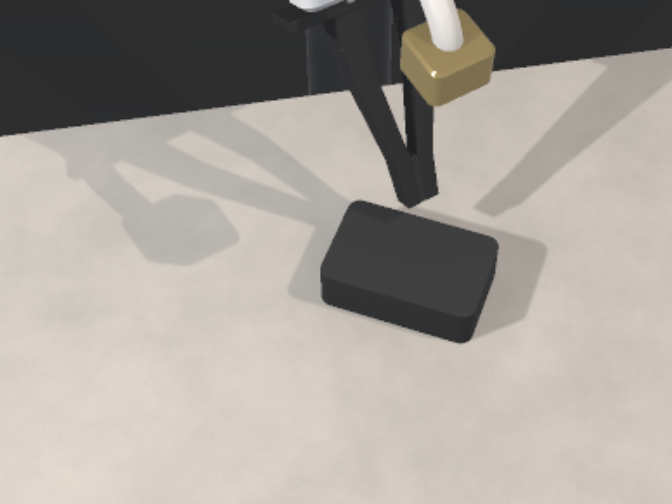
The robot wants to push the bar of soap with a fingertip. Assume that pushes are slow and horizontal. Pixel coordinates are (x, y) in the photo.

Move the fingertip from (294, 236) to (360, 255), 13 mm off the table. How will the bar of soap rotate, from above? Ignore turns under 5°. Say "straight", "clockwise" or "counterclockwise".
straight
